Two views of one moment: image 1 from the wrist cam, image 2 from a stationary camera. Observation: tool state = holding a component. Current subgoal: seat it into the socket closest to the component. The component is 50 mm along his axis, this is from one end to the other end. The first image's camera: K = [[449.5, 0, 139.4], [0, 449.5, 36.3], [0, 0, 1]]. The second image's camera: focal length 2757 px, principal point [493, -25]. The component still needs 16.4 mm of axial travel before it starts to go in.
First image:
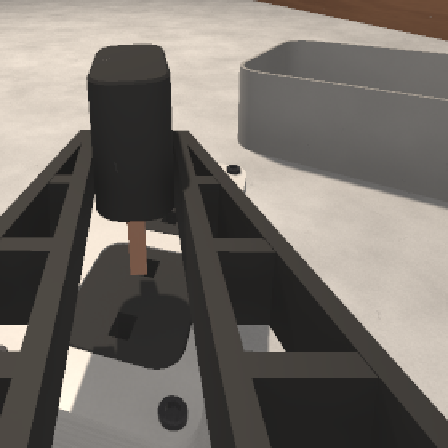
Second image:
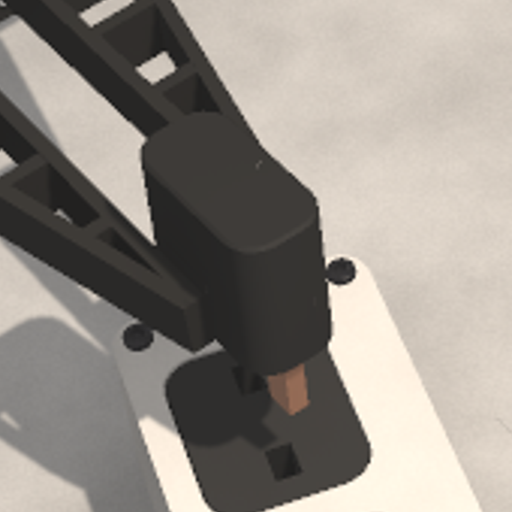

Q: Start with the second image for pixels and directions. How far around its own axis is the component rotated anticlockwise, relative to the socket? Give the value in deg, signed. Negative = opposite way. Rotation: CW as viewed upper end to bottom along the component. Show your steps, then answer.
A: Across its bottom, its midline runs from [246, 373] to [263, 362]
Matched to the socket, that would run from [245, 370] to [265, 364]
So it's rolled about 18° anticlockwise
Answer: 18
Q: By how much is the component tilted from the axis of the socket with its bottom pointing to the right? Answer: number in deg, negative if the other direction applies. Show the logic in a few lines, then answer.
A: Bottom at [255, 367]
30 mm back along its center line: [239, 255]
If it were straight, that would be at [235, 259]
The difference has a component of 3.7 px to the right
At about 5.61 px/mm, that's 3.7 / 5.61 = 0.7 mm
Its upper end leans asin(0.7 / 30) = 1° that way, so its bottom points to the left
Answer: -1
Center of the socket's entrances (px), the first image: [136, 294]
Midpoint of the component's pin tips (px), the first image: [138, 238]
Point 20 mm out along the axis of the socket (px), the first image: [135, 228]
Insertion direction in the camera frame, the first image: [0.02, 0.98, 0.19]
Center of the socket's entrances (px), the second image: [266, 419]
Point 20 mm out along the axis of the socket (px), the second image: [254, 350]
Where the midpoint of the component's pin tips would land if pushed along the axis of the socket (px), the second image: [265, 423]
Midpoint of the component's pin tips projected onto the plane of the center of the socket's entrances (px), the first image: [139, 292]
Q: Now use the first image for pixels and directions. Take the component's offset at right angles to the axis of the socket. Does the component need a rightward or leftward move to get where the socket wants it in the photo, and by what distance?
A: Leftward, 0.8 mm
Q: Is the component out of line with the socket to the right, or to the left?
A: right
